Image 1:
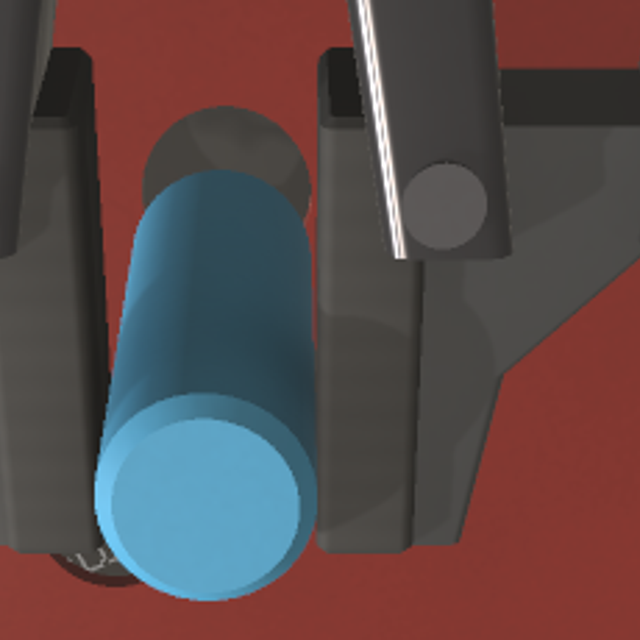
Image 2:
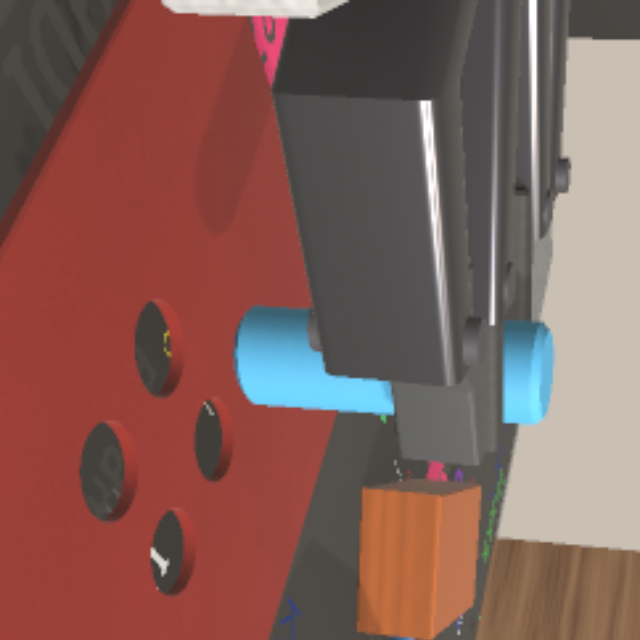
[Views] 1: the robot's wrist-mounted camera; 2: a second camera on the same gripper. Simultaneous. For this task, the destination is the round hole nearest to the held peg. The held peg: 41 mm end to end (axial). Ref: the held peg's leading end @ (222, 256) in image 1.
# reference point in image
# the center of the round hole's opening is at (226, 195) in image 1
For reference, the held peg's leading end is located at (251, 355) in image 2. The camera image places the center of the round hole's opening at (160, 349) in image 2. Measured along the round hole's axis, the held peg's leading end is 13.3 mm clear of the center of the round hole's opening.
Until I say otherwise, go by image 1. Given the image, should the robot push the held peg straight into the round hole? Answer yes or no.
Yes. It's lined up and straight, so guide it straight in.
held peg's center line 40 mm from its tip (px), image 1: (205, 504)
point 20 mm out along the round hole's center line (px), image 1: (220, 290)
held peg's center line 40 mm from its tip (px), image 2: (542, 374)
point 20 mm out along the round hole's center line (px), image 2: (297, 358)
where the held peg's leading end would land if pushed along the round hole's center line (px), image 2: (160, 349)
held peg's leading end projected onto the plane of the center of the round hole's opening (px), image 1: (226, 194)
